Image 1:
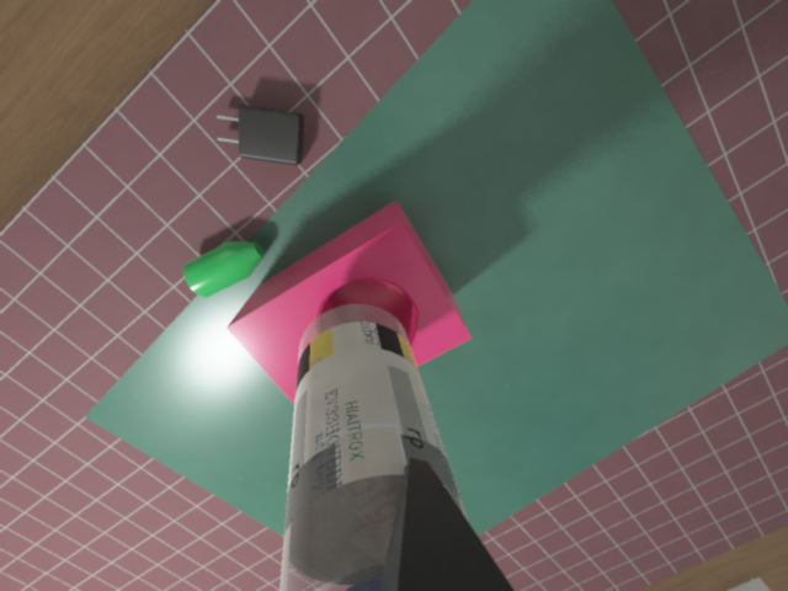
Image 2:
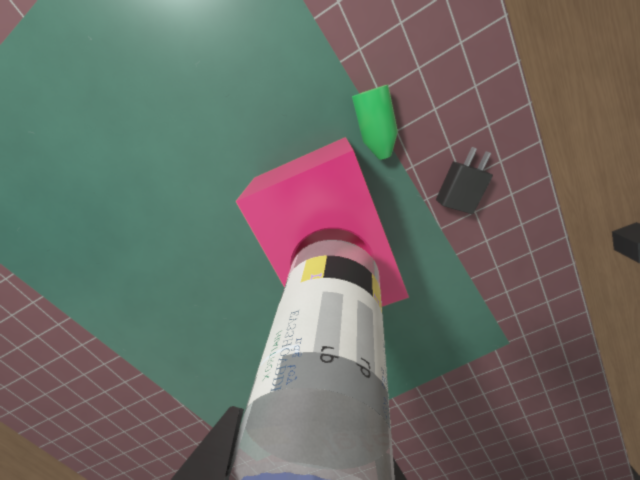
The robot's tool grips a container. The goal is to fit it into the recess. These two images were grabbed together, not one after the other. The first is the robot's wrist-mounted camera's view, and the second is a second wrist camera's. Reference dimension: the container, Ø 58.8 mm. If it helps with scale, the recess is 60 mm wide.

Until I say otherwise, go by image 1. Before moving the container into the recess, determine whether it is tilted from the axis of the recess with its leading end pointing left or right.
Left
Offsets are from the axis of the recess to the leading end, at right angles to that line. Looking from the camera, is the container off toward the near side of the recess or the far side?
Far side
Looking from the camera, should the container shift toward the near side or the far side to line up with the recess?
Near side
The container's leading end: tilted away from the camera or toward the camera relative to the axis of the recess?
Toward
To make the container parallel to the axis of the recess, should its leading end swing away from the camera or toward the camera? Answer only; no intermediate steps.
Away
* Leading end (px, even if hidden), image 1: (354, 348)
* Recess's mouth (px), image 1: (368, 325)
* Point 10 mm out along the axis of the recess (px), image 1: (368, 334)
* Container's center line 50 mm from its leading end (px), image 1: (362, 416)
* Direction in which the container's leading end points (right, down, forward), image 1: [-0.16, -0.48, 0.86]
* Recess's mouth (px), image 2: (332, 266)
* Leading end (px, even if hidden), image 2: (334, 275)
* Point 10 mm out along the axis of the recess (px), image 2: (333, 273)
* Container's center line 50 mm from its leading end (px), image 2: (327, 333)
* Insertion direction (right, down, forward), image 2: [0.00, -0.42, 0.91]
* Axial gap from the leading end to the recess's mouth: 25.1 mm
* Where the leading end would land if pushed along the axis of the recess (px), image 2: (333, 258)
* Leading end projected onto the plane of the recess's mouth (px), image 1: (357, 327)
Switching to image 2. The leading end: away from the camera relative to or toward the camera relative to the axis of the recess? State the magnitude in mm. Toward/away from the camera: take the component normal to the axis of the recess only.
Toward, 7.1 mm
